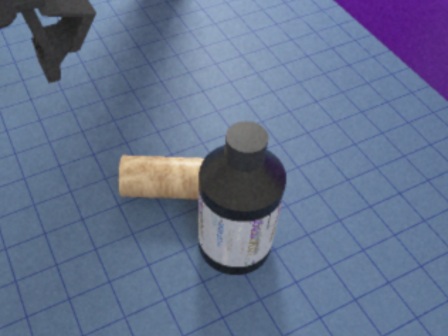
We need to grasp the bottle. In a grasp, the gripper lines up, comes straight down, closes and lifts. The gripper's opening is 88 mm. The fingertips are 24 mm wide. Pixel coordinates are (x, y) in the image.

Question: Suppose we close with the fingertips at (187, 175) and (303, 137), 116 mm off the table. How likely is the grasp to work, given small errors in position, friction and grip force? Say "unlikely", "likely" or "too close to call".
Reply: likely
